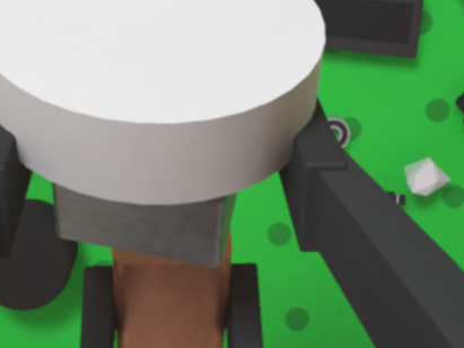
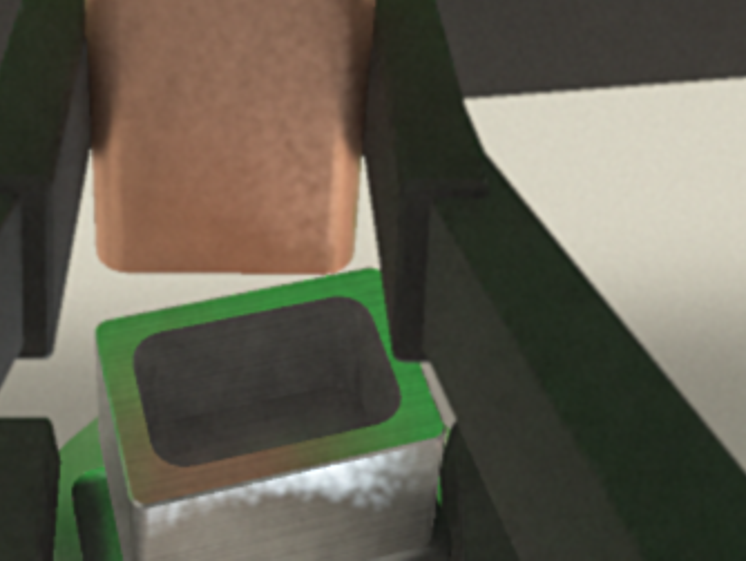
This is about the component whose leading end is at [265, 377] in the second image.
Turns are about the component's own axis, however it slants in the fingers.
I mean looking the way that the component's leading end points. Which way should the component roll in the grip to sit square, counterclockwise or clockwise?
counterclockwise
